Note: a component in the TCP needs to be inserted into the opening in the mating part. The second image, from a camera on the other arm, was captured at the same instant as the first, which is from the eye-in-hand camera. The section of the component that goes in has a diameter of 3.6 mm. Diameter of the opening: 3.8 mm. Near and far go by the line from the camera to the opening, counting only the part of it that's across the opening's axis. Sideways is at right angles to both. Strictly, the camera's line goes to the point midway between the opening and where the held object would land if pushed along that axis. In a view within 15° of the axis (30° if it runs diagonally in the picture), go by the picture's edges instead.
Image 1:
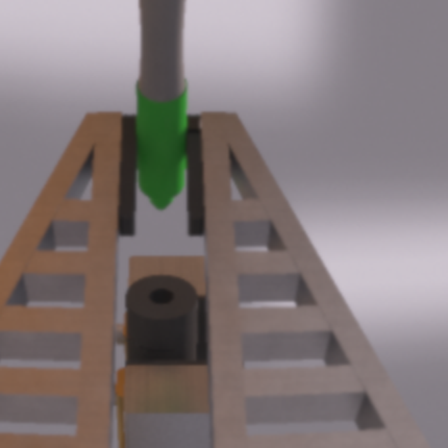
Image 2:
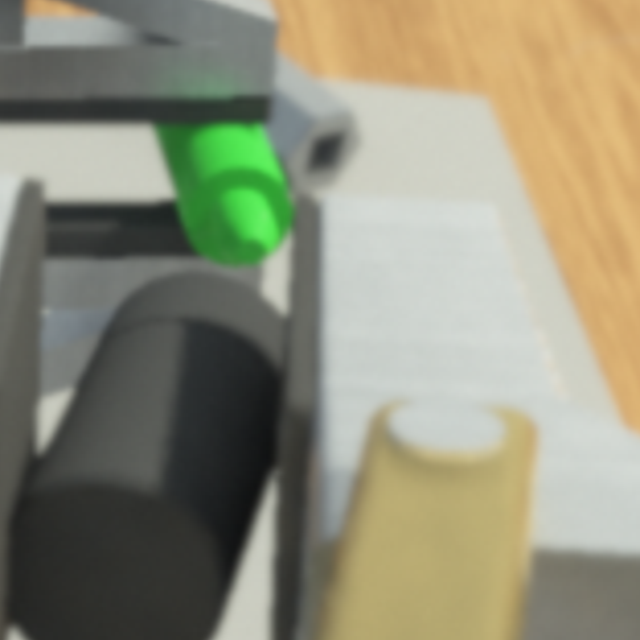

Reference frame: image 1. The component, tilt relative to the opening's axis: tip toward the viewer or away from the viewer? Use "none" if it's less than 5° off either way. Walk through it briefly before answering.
If it were straight, the component would be seen about 57° from end-on
It's seen about 39° from end-on
Its rear end leans 57 - 39 = 18° toward the viewer, so its tip points away from the viewer
Answer: away
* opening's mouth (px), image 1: [161, 296]
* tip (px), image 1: [161, 205]
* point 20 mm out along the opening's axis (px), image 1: [161, 184]
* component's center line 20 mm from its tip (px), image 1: [161, 106]
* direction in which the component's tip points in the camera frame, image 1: [0.00, 0.76, 0.65]
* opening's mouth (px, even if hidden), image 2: [201, 368]
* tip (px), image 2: [252, 251]
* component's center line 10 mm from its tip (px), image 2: [227, 186]
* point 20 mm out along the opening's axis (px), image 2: [261, 227]
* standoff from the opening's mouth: 16.4 mm
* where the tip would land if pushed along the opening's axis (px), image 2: [202, 369]
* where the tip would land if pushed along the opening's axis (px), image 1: [161, 296]
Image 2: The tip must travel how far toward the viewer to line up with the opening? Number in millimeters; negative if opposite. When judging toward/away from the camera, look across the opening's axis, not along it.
0.0
